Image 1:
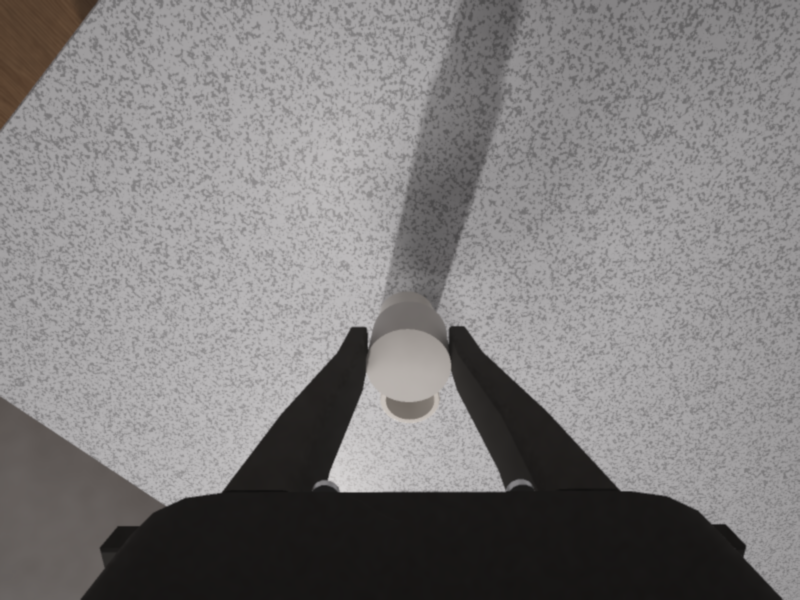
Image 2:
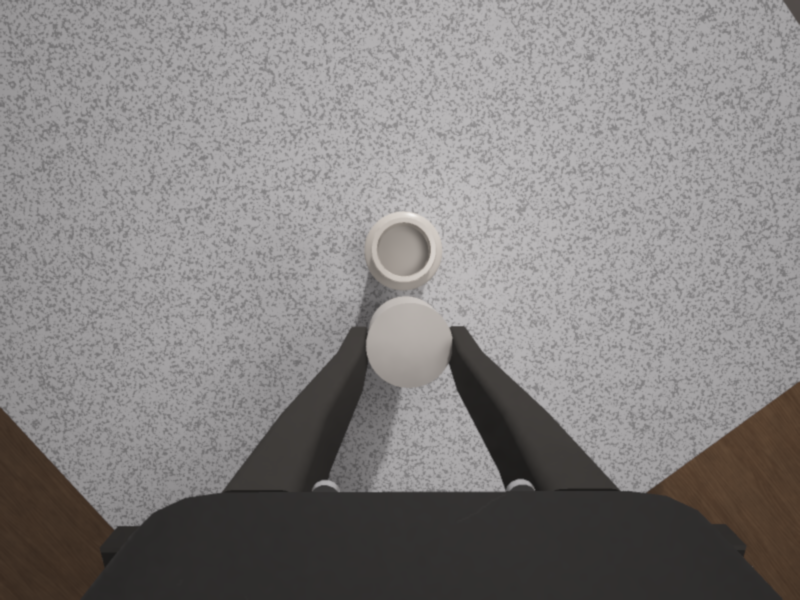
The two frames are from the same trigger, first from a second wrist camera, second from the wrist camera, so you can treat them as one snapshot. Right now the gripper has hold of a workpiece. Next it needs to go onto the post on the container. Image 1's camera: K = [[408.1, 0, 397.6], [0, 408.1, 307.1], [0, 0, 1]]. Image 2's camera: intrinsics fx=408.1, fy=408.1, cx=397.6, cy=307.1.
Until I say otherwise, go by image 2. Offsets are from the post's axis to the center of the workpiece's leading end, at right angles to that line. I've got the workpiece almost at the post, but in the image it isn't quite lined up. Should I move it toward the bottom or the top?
top
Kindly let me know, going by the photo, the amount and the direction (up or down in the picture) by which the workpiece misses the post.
Down, 40.4 mm
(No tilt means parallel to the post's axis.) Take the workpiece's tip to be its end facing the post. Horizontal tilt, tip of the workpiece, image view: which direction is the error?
Left
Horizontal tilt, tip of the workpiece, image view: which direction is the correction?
Right
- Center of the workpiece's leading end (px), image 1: (409, 335)
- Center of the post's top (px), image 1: (410, 400)
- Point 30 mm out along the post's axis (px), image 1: (411, 441)
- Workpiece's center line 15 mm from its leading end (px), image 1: (408, 350)
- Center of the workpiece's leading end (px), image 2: (405, 333)
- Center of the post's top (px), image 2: (403, 249)
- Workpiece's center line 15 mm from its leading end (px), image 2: (407, 339)
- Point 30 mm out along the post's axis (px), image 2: (404, 246)
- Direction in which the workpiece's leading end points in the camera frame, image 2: [-0.04, -0.12, 0.99]
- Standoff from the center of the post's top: 1.0 mm
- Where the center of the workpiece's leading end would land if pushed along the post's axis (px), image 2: (405, 333)
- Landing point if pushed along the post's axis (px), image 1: (409, 334)
